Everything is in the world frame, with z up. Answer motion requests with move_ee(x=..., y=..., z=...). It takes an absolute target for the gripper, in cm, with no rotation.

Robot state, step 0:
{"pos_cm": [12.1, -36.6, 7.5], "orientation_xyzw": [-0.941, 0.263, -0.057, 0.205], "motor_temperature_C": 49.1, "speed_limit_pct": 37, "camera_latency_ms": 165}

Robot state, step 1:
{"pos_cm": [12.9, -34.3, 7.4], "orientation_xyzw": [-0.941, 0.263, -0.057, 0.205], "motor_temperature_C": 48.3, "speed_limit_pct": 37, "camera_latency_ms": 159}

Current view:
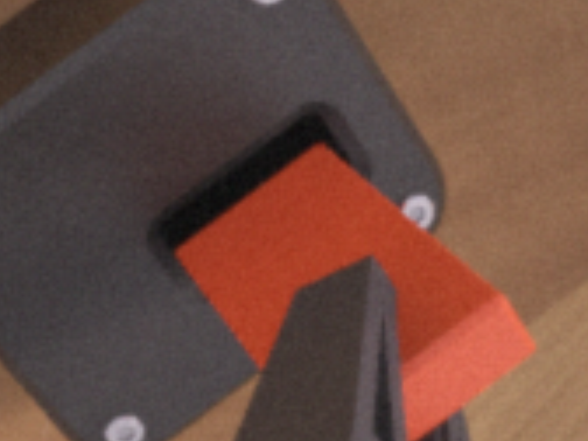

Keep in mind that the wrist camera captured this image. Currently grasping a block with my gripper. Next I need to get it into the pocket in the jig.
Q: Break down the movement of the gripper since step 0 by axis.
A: [0.8, 2.3, -0.1]
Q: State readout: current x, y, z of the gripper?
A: [12.9, -34.3, 7.4]
